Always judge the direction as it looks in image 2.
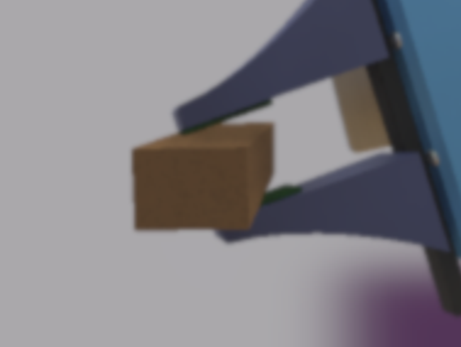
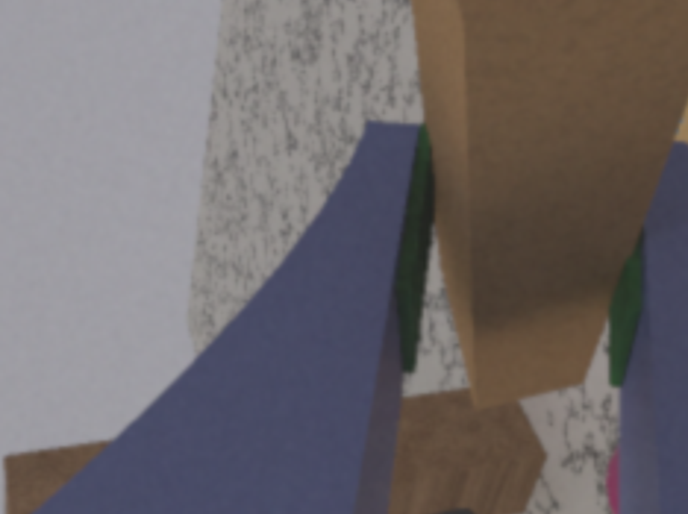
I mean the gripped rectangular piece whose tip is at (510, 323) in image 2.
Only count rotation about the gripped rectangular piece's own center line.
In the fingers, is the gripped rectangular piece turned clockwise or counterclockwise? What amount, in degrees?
18° counterclockwise

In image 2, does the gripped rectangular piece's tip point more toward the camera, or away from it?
Away
